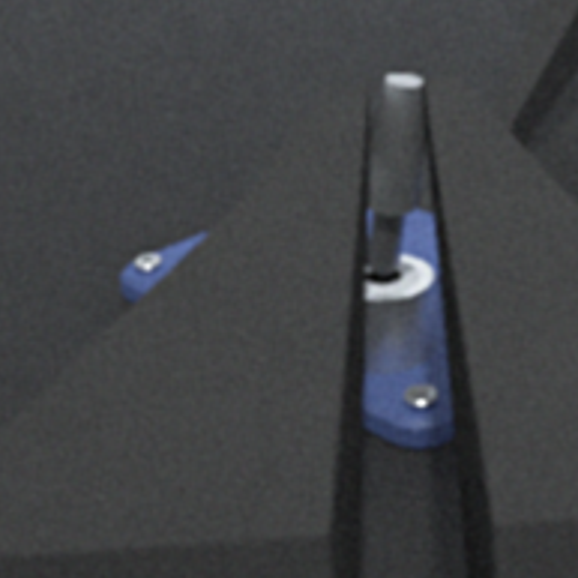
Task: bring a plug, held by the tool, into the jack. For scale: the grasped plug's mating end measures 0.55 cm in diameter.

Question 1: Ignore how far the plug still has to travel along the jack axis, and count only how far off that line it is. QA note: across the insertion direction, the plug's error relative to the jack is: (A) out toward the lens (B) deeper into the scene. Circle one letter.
A
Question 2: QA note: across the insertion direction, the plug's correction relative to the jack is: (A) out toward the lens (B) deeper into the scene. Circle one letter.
B
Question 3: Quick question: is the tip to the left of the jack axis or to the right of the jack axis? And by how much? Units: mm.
0 mm
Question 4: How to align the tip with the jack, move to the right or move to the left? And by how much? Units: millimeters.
0 mm
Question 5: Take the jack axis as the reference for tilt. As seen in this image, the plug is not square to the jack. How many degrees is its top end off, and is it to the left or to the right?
8 degrees, to the right
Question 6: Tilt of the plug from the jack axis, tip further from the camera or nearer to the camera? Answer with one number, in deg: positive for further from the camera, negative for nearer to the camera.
3
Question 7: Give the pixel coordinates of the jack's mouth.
(383, 276)
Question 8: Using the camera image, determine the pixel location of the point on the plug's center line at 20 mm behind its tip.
(396, 148)
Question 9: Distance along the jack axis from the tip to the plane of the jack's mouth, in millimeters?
2 mm
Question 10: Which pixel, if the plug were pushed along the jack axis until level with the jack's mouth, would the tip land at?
(383, 282)
